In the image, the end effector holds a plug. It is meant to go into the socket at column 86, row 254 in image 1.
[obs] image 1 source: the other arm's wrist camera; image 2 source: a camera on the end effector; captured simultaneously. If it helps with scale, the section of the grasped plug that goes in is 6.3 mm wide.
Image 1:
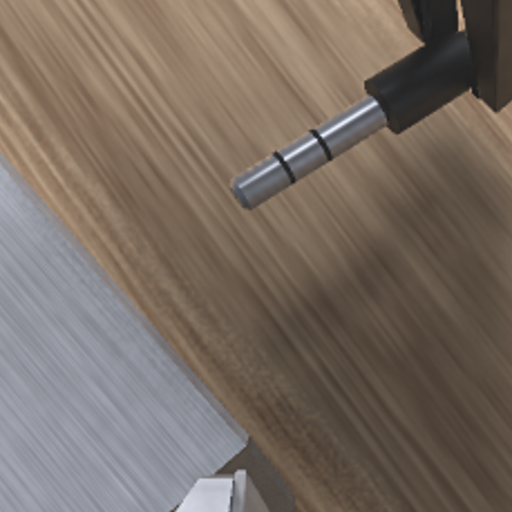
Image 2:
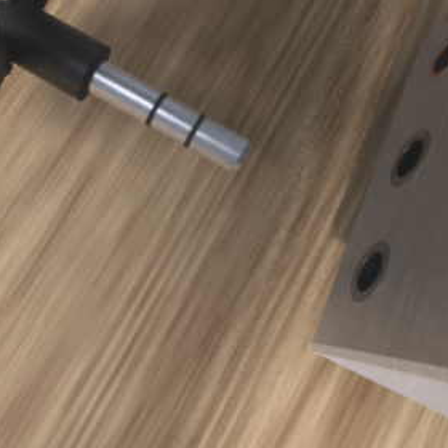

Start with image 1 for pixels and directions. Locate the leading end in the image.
(236, 197)

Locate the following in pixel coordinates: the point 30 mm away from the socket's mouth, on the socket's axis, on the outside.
(226, 144)

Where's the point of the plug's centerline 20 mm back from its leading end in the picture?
(334, 136)

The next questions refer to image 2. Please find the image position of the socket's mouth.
(369, 271)

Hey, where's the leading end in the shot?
(244, 158)

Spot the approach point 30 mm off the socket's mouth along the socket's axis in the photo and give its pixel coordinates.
(197, 191)

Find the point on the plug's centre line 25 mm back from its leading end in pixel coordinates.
(118, 87)

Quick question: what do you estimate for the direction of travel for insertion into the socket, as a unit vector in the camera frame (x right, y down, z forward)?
[0.90, 0.42, -0.11]

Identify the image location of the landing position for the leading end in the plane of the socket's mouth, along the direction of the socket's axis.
(385, 223)

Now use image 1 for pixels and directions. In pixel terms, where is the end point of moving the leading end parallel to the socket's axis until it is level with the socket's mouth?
(118, 291)

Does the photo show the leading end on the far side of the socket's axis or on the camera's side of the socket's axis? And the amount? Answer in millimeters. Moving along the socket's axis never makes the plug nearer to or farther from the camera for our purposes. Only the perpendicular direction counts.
3 mm to the camera's side

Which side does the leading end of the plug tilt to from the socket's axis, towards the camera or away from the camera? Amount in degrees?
0°

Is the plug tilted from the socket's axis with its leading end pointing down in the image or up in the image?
Up

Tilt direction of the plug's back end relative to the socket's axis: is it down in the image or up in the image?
Down

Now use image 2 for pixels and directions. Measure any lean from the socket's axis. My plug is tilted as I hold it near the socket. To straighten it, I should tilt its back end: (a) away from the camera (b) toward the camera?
b

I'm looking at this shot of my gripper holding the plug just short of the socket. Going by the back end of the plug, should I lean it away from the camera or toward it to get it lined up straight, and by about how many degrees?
Toward the camera, 4°
